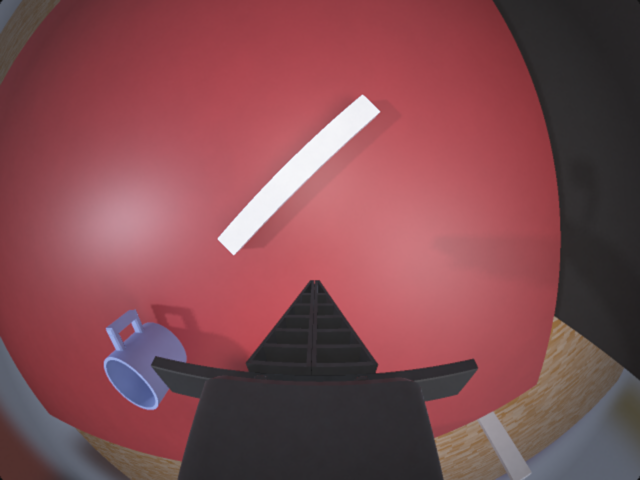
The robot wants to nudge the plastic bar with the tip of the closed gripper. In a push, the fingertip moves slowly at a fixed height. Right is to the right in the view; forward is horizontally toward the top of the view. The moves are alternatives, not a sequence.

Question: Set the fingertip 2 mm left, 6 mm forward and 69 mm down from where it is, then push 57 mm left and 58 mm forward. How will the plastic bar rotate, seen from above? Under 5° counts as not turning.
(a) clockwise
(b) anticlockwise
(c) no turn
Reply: a

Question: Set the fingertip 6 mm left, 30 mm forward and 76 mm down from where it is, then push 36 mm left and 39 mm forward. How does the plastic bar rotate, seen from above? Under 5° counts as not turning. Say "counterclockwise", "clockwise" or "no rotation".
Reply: clockwise

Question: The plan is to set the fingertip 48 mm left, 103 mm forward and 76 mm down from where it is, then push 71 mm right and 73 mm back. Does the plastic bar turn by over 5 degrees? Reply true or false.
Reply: true

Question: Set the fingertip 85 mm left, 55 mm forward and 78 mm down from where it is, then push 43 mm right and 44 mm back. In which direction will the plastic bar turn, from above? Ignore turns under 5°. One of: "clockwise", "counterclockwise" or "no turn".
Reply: counterclockwise

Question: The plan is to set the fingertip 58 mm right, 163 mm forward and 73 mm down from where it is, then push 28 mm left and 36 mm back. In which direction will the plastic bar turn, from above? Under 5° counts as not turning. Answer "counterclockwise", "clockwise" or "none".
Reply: none

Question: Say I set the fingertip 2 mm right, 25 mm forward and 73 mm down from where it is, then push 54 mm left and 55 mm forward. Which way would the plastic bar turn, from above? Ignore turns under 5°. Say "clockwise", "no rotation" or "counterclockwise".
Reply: clockwise

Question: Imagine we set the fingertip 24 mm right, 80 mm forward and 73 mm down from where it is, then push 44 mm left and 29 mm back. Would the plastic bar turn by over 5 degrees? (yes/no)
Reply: no

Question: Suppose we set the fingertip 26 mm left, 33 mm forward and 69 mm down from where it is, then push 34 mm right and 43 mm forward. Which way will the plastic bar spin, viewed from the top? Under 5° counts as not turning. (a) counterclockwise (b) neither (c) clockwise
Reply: b

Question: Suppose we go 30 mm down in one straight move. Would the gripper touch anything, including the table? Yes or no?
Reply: No

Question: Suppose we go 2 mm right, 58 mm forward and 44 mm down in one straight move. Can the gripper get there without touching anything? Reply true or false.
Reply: true

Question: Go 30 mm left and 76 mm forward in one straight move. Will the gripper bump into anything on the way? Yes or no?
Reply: No
